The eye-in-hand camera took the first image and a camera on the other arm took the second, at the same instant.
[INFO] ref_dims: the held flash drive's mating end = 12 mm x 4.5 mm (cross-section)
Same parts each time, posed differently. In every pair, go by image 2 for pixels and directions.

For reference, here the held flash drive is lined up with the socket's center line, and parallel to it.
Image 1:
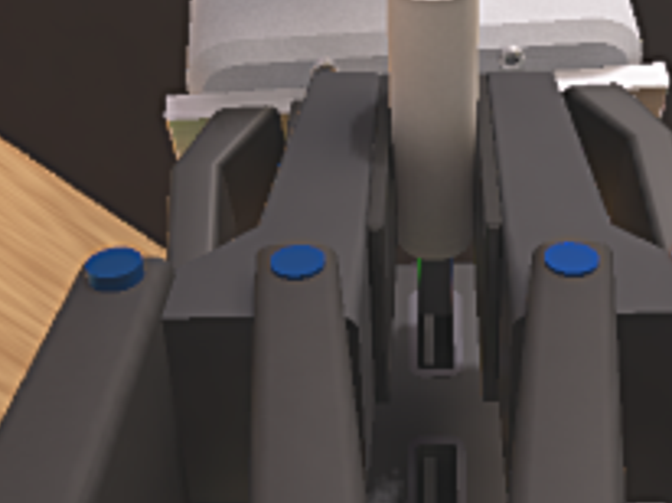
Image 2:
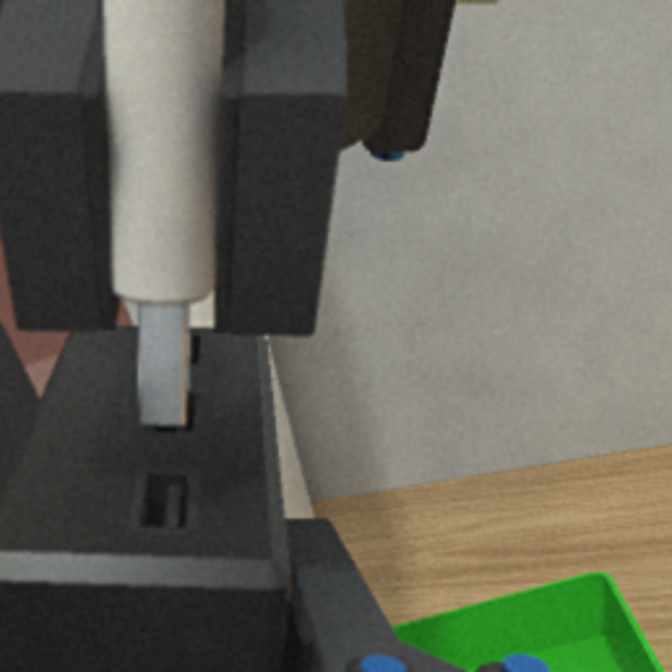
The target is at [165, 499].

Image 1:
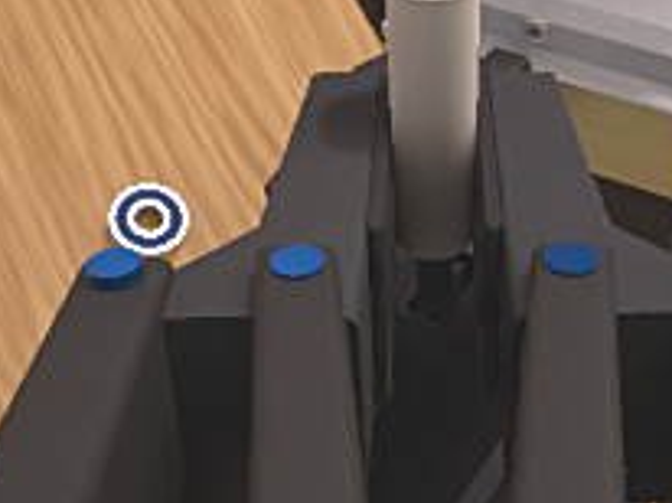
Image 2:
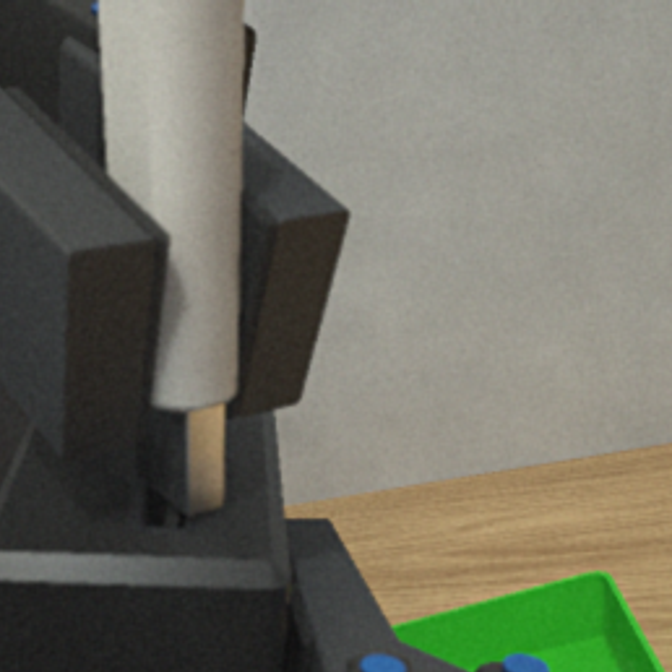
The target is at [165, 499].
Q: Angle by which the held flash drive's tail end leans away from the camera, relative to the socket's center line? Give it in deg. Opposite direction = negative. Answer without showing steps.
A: +2
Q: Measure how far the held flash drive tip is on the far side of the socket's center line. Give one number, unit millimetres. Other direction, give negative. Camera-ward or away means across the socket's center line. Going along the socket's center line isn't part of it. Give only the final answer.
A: +1
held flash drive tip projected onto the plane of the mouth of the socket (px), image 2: [178, 497]

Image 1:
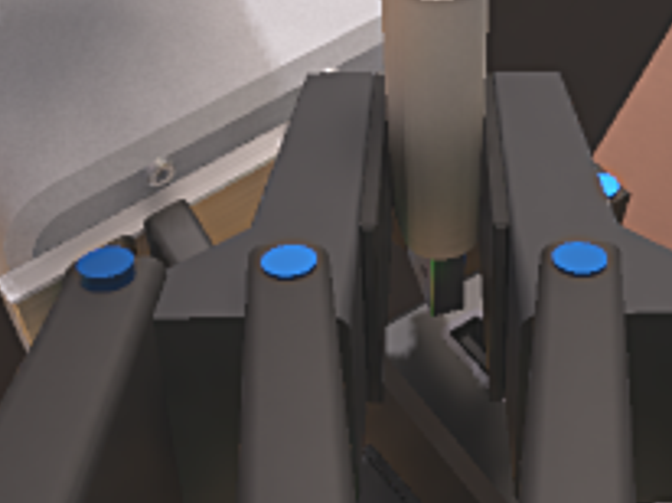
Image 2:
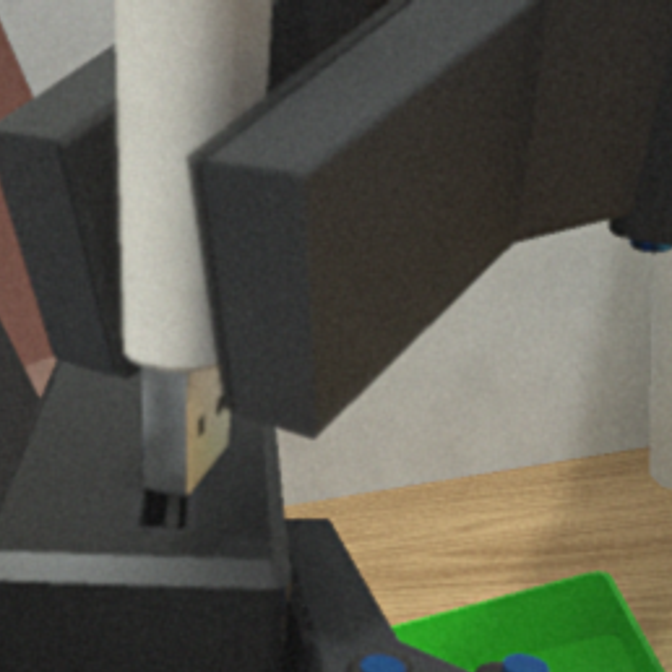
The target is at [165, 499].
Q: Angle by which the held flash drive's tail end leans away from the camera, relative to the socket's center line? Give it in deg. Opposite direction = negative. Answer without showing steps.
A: 0
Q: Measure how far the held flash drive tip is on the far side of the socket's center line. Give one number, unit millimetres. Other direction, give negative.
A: -9
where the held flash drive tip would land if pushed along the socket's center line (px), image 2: [186, 542]

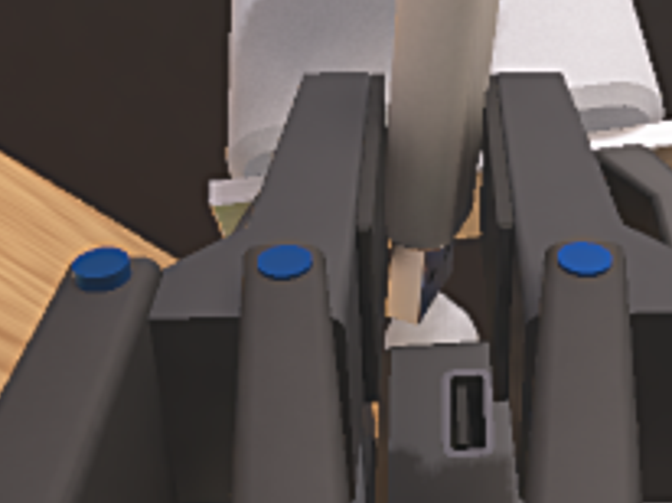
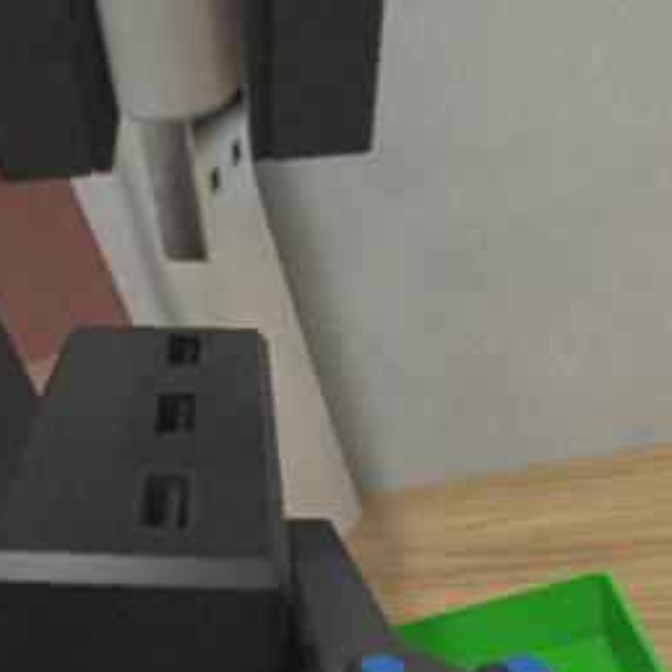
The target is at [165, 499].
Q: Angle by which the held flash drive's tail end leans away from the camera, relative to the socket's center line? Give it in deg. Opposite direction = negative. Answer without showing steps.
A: -12
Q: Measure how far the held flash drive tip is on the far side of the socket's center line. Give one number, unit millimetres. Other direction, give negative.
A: 0
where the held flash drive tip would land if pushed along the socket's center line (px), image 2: [203, 500]

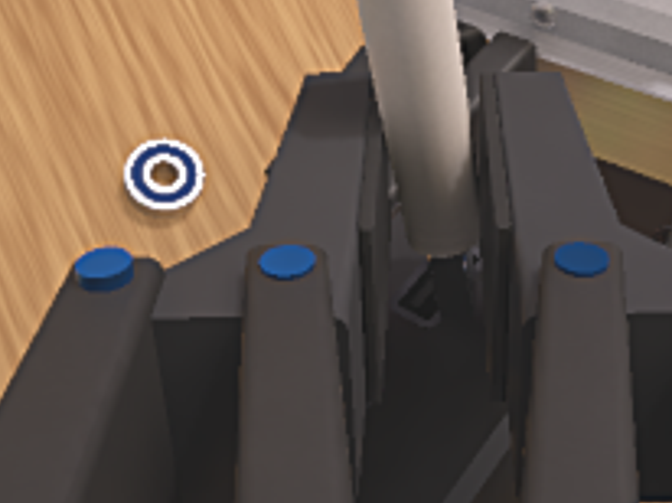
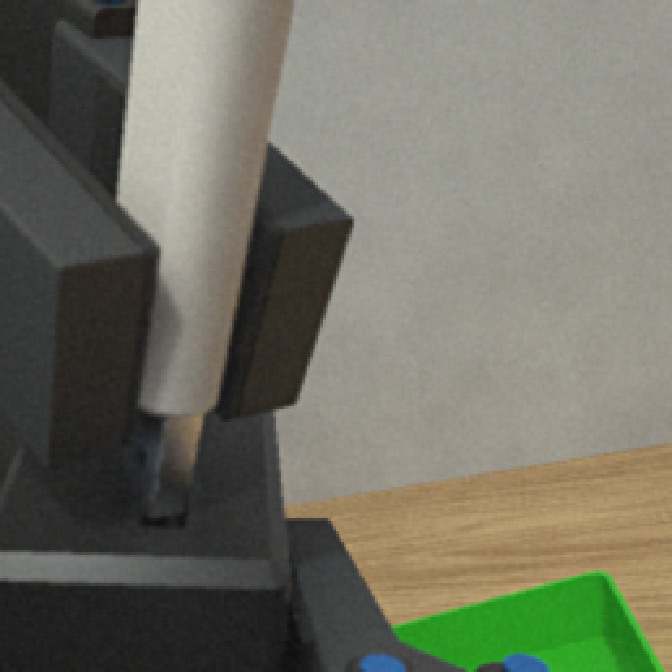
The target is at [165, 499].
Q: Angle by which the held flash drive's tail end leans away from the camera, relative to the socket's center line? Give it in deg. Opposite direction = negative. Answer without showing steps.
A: -1
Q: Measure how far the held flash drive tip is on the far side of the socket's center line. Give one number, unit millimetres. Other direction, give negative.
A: 0
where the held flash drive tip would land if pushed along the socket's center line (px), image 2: [140, 499]

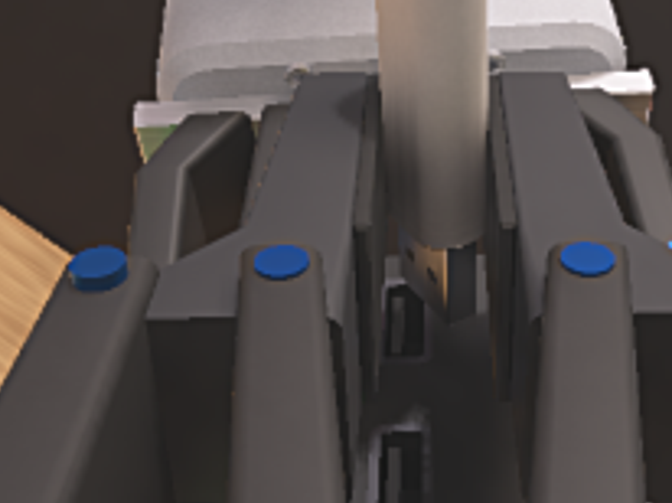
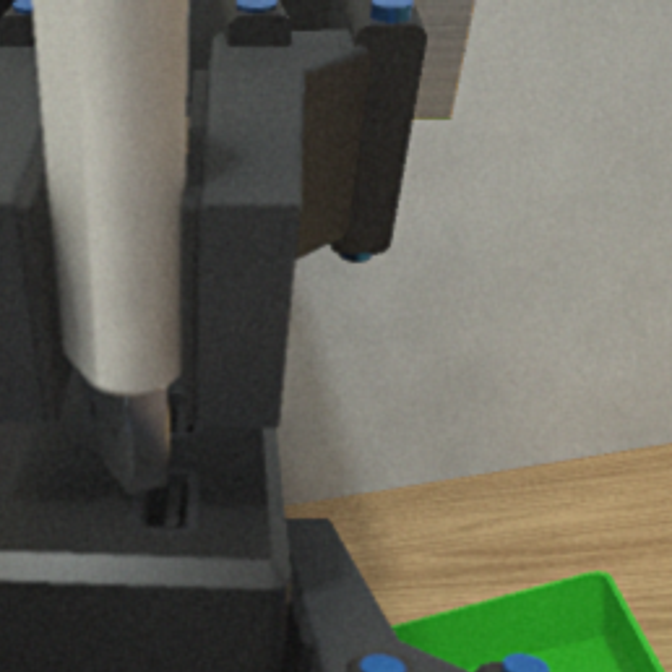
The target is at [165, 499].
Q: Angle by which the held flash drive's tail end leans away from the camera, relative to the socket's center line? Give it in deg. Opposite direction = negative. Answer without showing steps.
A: -8
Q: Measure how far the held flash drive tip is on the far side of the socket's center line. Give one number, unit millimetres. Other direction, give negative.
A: 0
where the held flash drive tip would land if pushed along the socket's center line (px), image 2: [125, 498]
